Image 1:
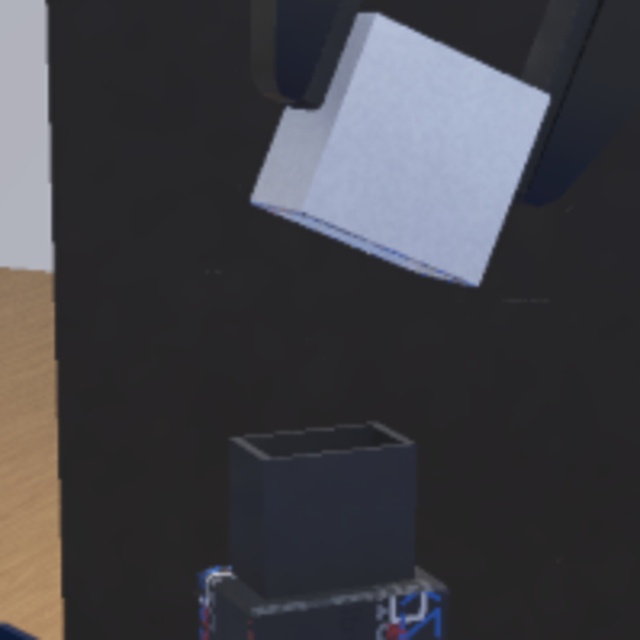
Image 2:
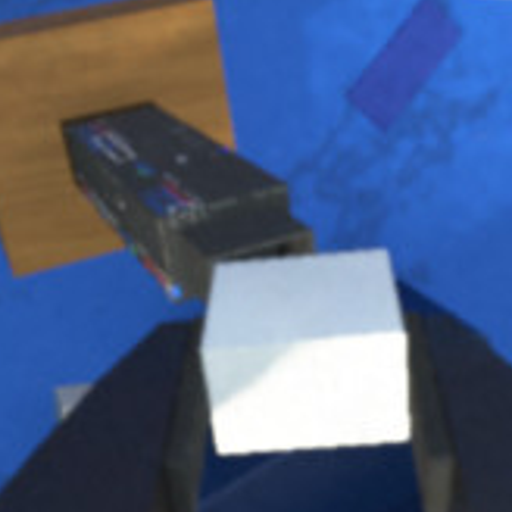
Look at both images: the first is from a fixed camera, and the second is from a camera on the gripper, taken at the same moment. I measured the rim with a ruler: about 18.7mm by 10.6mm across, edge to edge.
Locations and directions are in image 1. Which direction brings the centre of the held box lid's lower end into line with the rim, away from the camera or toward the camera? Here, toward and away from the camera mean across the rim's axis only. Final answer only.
away
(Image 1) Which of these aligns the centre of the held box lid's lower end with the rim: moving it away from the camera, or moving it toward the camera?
away
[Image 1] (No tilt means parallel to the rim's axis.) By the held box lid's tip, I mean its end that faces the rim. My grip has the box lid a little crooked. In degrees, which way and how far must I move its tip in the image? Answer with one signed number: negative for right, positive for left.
-20.6°
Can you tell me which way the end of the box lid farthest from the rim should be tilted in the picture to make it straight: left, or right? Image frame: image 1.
Left
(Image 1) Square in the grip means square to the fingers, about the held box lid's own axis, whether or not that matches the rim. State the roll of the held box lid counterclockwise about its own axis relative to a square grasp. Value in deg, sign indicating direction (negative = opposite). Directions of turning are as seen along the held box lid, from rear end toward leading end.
4.0
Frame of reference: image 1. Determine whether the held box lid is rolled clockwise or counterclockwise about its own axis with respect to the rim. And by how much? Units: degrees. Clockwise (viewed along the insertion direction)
clockwise, 0.9 degrees
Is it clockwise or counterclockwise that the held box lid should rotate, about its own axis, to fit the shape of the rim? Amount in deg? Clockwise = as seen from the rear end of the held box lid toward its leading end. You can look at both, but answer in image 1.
counterclockwise, 0.9 degrees
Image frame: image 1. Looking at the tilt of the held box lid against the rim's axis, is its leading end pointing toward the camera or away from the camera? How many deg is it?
toward, 13.2 degrees
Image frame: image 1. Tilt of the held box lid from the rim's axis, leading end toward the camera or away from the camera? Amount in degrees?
toward, 13.2 degrees
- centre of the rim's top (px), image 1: x=322, y=440
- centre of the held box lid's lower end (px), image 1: x=362, y=245
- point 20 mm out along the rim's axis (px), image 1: x=323, y=268
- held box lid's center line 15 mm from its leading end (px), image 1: x=411, y=117
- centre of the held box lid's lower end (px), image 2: x=305, y=304
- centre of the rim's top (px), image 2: x=265, y=274
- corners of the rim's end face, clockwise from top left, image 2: x=206, y=259, x=313, y=229, x=320, y=288, x=217, y=318
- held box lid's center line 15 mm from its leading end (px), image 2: x=306, y=361
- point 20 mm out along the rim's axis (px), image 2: x=317, y=318
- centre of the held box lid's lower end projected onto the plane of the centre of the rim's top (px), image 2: x=246, y=253
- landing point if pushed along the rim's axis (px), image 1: x=360, y=447
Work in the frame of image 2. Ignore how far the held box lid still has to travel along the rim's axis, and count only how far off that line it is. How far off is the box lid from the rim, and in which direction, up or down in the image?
3.9 mm up
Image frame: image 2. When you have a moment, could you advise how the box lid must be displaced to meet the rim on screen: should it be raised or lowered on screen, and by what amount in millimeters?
Lowered, 3.9 mm
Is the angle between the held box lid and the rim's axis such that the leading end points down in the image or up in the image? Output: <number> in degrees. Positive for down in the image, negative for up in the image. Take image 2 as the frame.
-6.4
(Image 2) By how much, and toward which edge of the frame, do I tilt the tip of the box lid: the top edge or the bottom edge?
6.4° toward the bottom edge
